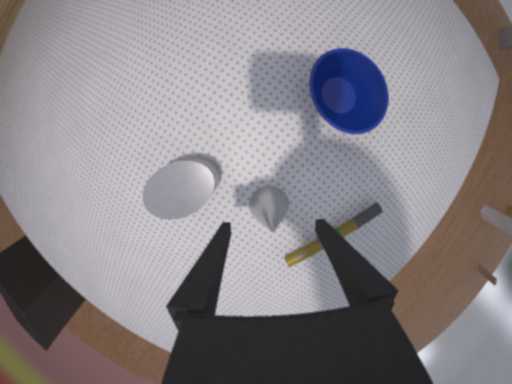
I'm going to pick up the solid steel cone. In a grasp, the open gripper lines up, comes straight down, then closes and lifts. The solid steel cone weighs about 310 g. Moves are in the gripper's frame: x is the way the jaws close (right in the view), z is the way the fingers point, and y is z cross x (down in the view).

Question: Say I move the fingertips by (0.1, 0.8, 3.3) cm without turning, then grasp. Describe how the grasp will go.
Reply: It's held firmly, and lifts cleanly.

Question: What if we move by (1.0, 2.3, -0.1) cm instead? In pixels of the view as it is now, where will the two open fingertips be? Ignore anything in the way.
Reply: (244, 250) and (323, 246)

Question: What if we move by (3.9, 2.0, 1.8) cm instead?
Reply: (275, 236) and (344, 231)

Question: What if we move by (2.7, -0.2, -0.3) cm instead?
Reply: (263, 226) and (345, 222)

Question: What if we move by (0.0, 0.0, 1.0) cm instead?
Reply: (232, 222) and (312, 219)

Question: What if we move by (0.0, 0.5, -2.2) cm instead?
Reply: (228, 246) and (321, 242)

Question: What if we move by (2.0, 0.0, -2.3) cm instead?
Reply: (253, 241) and (345, 235)

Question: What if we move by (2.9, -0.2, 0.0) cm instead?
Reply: (265, 224) and (346, 219)

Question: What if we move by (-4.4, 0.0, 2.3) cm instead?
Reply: (190, 217) and (263, 215)
